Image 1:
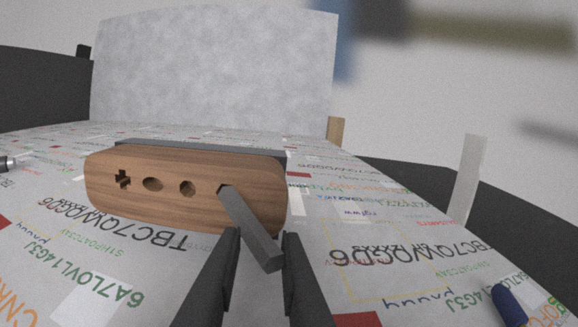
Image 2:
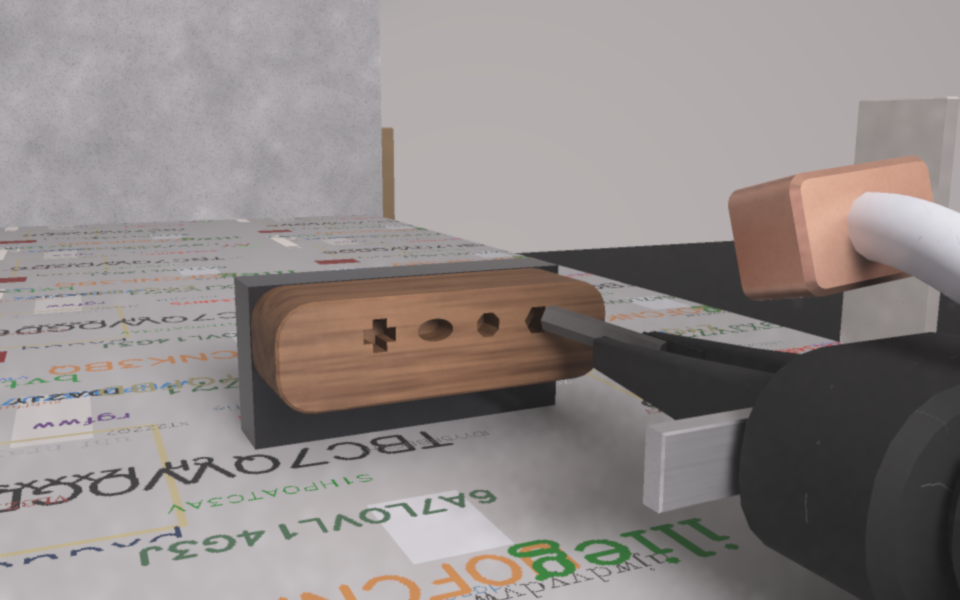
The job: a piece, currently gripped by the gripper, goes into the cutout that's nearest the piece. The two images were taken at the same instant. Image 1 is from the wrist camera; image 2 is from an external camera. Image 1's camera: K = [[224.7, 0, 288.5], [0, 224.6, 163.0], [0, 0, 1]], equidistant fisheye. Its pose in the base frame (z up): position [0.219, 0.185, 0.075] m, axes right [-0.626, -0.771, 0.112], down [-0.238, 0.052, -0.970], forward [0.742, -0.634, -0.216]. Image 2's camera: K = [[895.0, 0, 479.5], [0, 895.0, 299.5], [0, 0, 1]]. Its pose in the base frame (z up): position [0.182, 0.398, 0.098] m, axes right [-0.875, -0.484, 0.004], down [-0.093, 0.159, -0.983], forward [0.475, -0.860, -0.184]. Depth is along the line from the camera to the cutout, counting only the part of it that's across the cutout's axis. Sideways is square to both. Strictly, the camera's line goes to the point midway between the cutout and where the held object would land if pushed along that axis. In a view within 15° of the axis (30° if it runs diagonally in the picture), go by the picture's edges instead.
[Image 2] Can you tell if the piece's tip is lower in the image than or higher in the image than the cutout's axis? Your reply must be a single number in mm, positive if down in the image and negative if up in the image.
-1.8
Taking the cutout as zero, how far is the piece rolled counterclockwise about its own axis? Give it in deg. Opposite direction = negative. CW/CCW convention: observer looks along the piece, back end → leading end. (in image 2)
0
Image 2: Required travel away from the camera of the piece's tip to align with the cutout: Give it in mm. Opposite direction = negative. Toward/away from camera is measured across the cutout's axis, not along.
-0.4
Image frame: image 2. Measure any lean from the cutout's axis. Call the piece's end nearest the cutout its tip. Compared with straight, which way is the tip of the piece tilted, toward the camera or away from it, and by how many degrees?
Toward the camera, 32°
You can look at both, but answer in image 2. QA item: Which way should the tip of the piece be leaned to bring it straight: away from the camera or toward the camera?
The tip should be leaned 32° away from the camera.
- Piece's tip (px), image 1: (227, 194)
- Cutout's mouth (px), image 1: (226, 193)
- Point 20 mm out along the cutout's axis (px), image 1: (215, 214)
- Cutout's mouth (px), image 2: (538, 319)
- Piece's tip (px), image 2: (547, 317)
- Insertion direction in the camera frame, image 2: [-0.44, -0.17, 0.88]
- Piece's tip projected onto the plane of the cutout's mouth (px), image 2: (541, 314)
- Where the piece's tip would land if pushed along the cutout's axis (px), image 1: (229, 190)
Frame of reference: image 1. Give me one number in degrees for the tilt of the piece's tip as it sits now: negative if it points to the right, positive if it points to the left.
+32°
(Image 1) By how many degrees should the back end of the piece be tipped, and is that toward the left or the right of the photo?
32°, toward the left.
